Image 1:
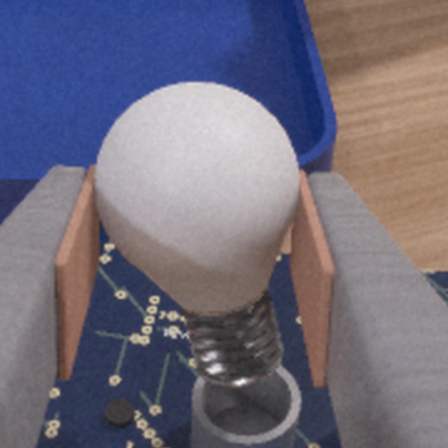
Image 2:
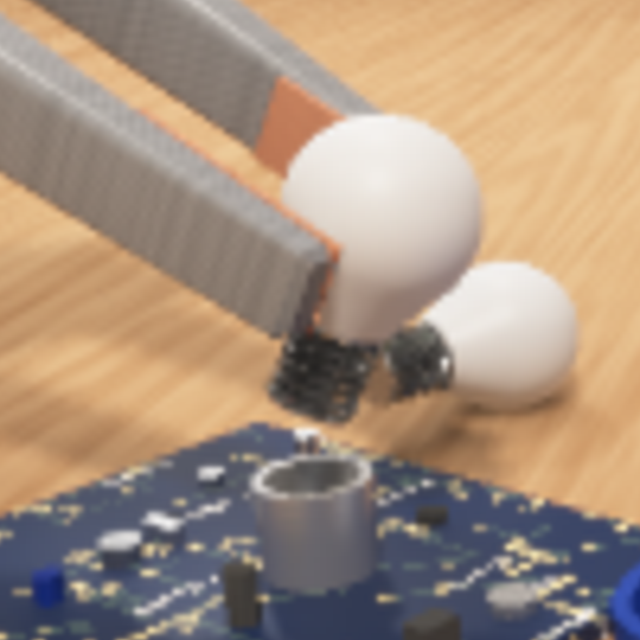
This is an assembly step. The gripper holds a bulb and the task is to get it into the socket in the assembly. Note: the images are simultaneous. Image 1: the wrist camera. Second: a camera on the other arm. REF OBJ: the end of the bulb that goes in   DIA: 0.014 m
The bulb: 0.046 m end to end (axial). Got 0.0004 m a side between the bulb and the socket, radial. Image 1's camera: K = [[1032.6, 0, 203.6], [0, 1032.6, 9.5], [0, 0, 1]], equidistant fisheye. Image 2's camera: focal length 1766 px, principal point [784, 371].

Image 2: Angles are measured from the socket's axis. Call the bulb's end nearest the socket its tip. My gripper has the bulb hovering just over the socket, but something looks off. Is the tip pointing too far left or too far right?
Too far left.
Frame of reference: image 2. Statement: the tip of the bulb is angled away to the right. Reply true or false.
false
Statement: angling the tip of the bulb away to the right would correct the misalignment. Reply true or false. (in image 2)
true
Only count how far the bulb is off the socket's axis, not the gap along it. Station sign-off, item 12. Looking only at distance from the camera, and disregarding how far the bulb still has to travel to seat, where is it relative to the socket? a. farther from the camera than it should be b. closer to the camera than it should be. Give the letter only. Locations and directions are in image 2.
a
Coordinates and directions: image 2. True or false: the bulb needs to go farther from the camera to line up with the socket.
False
